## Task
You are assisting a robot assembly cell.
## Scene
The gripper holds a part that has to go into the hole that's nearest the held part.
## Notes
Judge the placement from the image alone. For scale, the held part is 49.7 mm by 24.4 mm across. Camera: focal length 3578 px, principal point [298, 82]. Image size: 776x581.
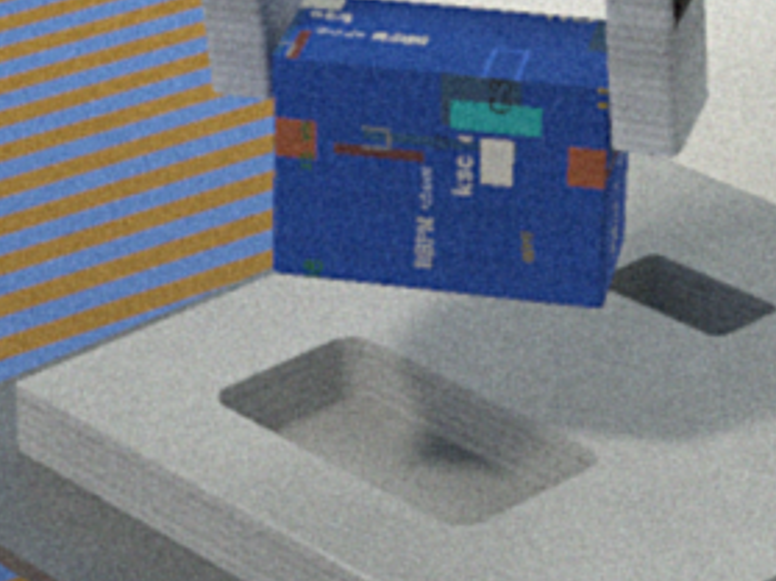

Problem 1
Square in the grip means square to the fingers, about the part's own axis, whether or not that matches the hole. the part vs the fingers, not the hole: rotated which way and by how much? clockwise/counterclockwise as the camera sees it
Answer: counterclockwise, 9°

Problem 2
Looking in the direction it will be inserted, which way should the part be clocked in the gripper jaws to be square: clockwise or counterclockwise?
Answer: Clockwise

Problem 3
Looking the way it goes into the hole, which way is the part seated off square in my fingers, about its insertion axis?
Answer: Counterclockwise

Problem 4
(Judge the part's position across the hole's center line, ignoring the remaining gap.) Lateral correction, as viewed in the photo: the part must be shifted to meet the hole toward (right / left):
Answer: Left

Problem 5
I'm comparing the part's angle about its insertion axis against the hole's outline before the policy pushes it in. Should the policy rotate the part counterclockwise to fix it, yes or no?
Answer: No.

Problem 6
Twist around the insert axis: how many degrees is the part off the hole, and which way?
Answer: 35°, counterclockwise

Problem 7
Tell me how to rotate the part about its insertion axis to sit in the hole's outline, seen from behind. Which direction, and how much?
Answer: Clockwise, 35 degrees
